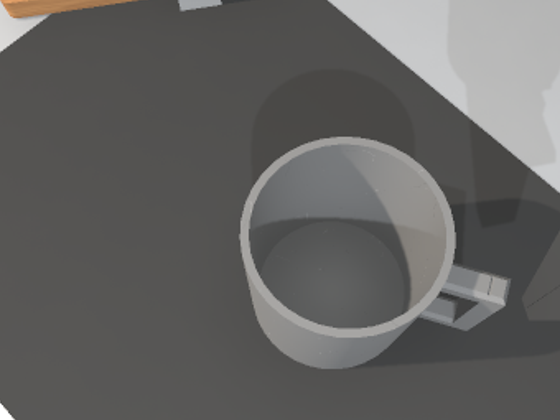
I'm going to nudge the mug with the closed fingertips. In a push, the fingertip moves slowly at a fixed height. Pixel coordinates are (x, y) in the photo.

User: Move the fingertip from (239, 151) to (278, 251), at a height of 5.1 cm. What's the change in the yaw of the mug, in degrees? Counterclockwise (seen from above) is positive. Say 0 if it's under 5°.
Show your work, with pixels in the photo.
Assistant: In the photo, it goes mostly down.
The center of mass is at (347, 274). Projected to the push's height, it's at (351, 263).
The push's line passes left of the center of mass.
Pushing down, left of the center of mass, turns it counterclockwise.
Answer: 23
